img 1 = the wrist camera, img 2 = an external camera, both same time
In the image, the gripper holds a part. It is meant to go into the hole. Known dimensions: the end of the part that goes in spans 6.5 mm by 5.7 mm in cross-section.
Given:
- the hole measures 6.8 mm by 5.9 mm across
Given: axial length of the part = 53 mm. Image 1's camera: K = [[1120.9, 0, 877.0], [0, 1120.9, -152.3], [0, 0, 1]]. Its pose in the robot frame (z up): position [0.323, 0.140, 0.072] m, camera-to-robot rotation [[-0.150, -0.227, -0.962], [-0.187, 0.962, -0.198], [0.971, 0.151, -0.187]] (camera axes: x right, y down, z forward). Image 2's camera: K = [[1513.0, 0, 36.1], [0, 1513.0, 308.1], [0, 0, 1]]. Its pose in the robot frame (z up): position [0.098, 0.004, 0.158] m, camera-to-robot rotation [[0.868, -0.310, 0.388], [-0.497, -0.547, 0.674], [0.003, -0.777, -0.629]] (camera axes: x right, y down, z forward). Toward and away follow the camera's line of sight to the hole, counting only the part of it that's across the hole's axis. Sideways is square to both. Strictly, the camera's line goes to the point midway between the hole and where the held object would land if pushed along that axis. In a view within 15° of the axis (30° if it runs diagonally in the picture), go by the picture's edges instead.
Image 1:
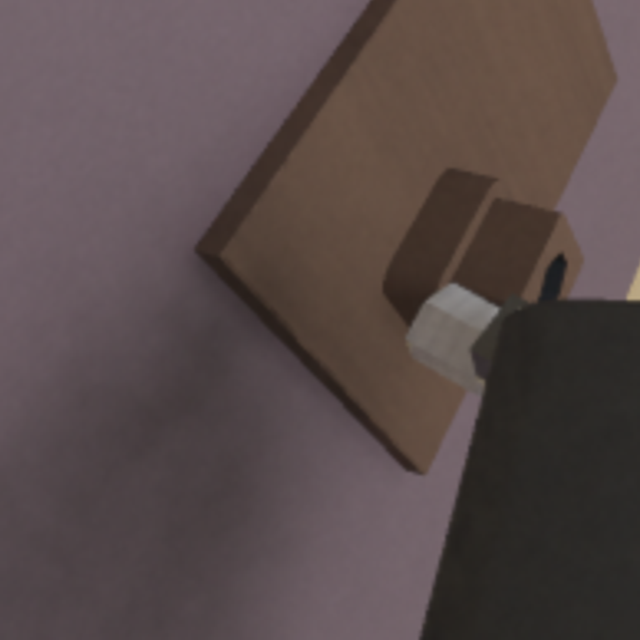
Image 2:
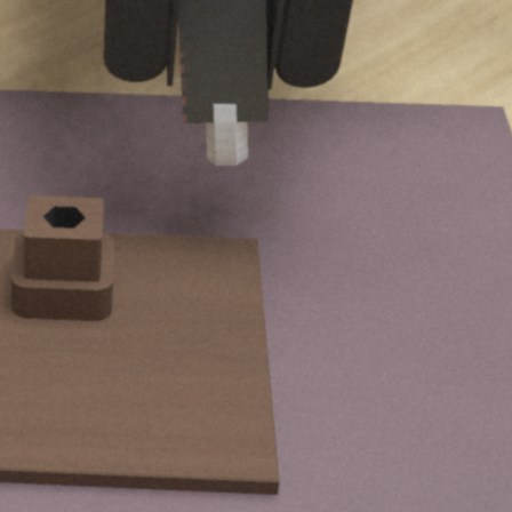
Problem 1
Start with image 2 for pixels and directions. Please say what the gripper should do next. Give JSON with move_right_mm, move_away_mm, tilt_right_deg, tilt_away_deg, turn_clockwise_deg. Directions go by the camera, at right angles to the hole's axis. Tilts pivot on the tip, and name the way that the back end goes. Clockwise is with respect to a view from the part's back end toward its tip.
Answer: {"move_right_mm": -25.2, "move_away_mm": -15.8, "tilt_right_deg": 6, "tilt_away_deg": -11, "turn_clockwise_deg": -6}
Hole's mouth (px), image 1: (553, 281)
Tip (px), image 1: (430, 318)
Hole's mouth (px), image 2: (64, 217)
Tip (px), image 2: (227, 158)
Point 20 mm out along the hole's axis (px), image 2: (66, 106)
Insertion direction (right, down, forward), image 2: [0.00, 0.78, 0.63]
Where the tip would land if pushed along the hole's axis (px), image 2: (226, 169)
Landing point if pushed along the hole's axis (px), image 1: (409, 313)
